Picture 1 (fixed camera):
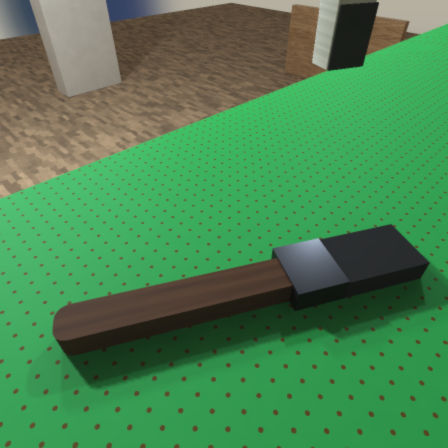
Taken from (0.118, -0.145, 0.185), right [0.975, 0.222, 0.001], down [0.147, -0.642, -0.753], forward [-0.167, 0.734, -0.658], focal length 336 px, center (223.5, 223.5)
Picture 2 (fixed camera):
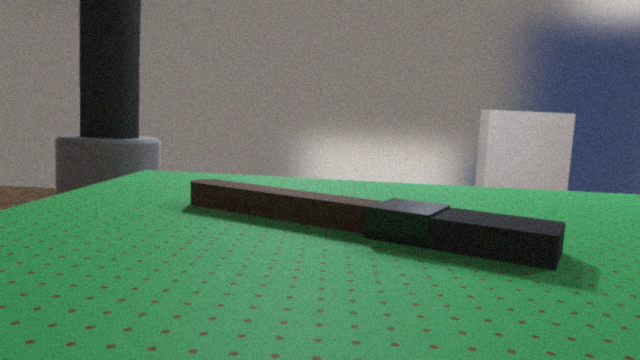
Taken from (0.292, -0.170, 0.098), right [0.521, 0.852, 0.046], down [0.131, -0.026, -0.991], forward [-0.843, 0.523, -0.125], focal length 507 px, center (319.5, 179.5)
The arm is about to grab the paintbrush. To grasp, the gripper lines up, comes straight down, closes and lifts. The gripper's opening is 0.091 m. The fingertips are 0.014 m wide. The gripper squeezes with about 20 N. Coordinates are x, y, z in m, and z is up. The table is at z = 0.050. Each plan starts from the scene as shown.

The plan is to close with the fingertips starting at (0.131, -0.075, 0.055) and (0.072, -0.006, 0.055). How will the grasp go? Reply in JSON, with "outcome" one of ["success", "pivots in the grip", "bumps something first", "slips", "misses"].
{"outcome": "success"}

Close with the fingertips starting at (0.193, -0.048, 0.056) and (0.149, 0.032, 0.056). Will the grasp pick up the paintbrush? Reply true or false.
true

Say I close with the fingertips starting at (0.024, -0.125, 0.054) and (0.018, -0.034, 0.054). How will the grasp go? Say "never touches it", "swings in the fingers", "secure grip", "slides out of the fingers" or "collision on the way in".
never touches it

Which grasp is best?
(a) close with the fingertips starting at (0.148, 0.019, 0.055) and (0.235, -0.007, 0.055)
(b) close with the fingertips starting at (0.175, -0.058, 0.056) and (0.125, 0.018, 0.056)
(b)
